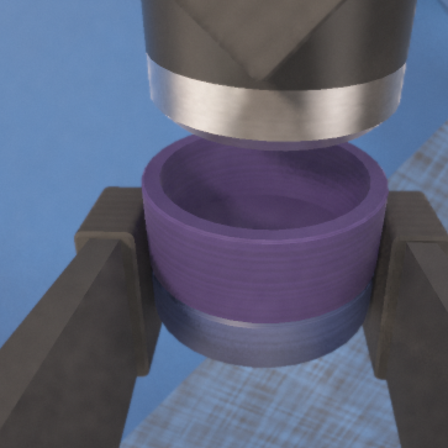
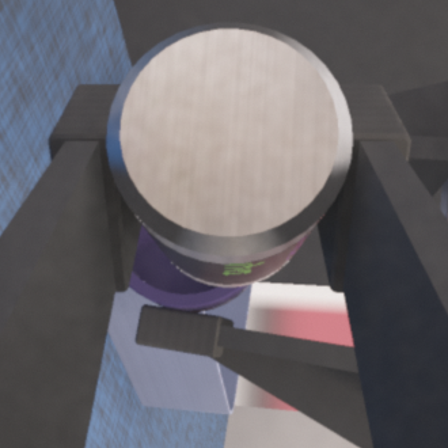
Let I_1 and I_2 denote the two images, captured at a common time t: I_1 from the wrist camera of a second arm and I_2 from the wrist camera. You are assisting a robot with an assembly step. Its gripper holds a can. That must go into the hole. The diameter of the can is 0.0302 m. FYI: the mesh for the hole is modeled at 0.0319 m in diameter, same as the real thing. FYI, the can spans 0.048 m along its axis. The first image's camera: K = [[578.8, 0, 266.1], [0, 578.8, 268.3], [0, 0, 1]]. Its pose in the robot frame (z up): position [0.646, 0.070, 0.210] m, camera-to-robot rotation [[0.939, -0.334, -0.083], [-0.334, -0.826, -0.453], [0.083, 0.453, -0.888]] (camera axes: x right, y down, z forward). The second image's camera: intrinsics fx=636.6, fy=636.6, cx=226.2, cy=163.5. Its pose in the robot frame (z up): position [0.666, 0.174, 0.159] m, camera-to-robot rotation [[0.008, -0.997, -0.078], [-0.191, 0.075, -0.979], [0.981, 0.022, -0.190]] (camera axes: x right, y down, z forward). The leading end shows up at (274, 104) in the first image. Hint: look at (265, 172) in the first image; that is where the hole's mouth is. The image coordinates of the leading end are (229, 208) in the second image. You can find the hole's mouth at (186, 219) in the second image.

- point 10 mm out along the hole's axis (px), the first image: (267, 109)
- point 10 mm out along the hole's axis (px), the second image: (183, 209)
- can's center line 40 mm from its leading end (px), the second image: (229, 148)
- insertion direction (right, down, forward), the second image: [0.00, 0.27, 0.96]
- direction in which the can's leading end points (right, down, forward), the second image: [0.00, 0.27, 0.96]
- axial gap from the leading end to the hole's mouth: 14 mm
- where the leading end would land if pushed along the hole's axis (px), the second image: (229, 221)
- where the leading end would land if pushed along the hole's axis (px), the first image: (271, 203)
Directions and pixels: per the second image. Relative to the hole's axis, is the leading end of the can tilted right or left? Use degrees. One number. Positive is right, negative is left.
0
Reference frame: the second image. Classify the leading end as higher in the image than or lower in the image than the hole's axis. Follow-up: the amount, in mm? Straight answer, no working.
lower, 1 mm
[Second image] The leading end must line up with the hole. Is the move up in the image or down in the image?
up
